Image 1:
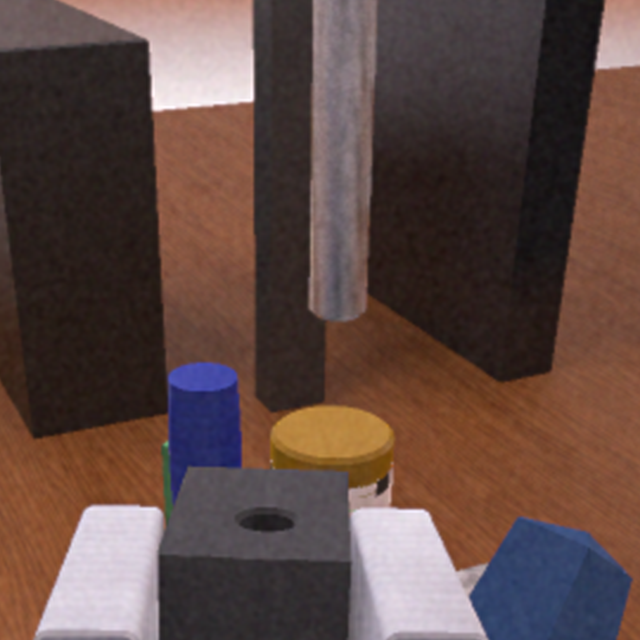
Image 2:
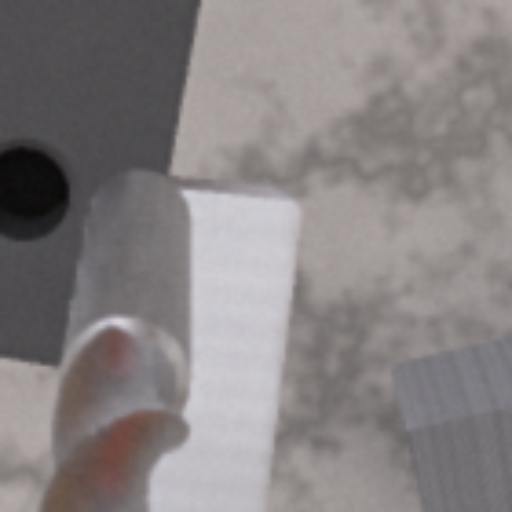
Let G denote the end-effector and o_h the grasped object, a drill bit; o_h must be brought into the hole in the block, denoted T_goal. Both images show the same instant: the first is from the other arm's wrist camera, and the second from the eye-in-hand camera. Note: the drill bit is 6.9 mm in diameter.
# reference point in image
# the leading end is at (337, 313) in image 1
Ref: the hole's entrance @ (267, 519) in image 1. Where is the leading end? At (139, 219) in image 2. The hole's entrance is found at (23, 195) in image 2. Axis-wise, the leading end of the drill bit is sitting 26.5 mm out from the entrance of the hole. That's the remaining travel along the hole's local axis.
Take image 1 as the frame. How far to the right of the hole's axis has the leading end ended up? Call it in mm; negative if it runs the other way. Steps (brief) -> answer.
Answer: Leading end at (337, 313), hole at (267, 519)
Gap along the axis ≈ 26.5 mm
Pushed straight in, it lands at (329, 515)
Its miss has a component of 62.3 px to the right
Scale that way ≈ 7.69 px/mm
Offset = 62.3 / 7.69 = 8.1 mm
So: +8.1
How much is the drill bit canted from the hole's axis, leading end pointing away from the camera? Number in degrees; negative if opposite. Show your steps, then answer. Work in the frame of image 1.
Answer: If it were straight, the drill bit would be seen about 79° from end-on
It's seen about 70° from end-on
Its back end leans 79 - 70 = 9° nearer to the camera, so its leading end points further from the camera
So: +9
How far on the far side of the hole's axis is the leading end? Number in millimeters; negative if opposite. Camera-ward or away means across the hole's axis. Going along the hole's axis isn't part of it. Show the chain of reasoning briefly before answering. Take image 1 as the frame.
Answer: Leading end at (337, 313), hole at (267, 519)
Gap along the axis ≈ 26.5 mm
Pushed straight in, it lands at (329, 515)
Its miss has a component of 5.9 px further from the camera
Scale that way ≈ 2.87 px/mm
Offset = 5.9 / 2.87 = 2.1 mm
So: +2.1
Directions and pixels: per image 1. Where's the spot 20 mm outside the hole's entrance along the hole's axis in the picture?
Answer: (269, 367)
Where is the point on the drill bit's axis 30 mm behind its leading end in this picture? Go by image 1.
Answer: (344, 48)
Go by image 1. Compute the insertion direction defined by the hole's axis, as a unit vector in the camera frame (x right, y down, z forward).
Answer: [-0.01, 0.93, 0.38]
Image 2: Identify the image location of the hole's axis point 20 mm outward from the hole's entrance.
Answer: (15, 220)
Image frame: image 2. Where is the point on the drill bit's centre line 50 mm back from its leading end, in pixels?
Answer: (116, 476)
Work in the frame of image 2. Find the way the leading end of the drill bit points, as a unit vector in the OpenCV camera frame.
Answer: [0.00, -0.41, 0.91]
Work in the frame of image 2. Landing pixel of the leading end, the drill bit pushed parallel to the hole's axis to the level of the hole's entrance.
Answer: (132, 186)
